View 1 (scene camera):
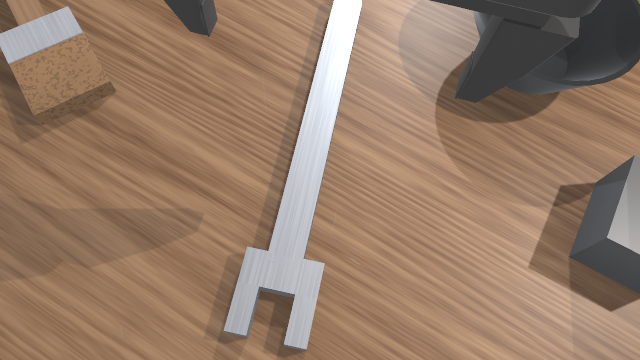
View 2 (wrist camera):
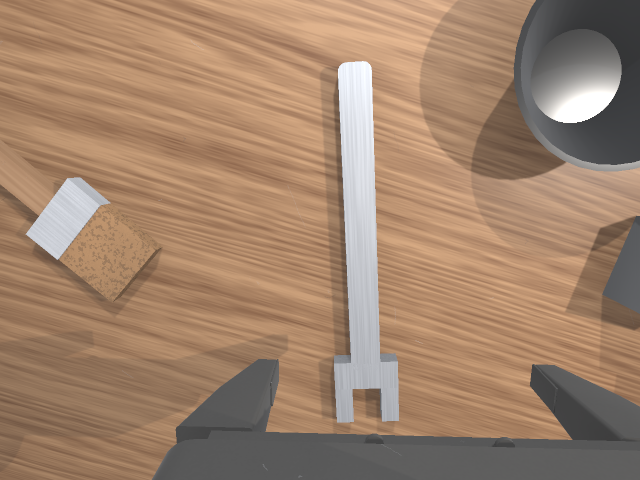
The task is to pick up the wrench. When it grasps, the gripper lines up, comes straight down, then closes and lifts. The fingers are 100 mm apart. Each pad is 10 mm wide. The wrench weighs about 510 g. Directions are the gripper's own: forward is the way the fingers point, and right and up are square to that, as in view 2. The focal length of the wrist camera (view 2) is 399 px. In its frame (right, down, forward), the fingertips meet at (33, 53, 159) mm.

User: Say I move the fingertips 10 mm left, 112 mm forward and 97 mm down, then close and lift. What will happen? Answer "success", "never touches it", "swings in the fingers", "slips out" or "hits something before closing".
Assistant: swings in the fingers

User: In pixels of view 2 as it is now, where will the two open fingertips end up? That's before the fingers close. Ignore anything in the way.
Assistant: (288, 410) and (426, 413)

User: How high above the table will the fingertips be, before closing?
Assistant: 7 mm

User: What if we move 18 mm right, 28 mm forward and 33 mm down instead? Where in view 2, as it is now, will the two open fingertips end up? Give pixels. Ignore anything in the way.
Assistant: (325, 401) and (533, 406)

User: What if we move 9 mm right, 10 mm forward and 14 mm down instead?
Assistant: (302, 386) and (536, 391)
